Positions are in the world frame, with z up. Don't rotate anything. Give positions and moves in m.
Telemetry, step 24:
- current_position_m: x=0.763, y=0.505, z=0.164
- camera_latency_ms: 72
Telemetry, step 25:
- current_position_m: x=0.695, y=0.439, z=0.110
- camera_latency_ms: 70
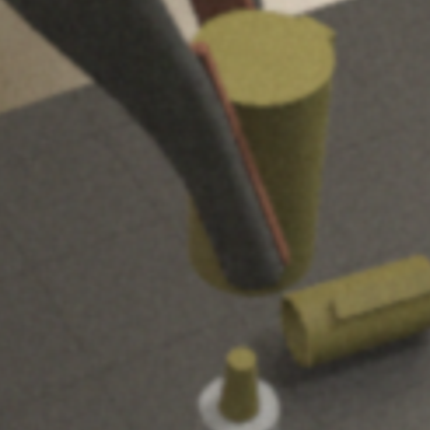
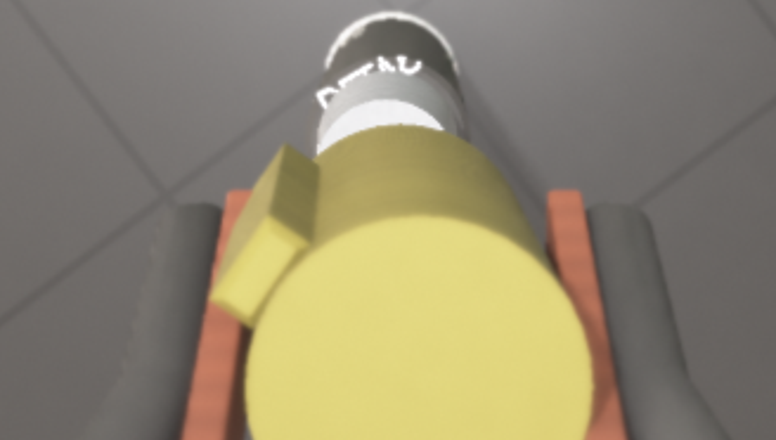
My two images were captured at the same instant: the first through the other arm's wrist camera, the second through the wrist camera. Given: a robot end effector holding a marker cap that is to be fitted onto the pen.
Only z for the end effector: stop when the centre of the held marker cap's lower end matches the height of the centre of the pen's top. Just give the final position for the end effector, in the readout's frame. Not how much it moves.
x=0.695, y=0.439, z=0.086
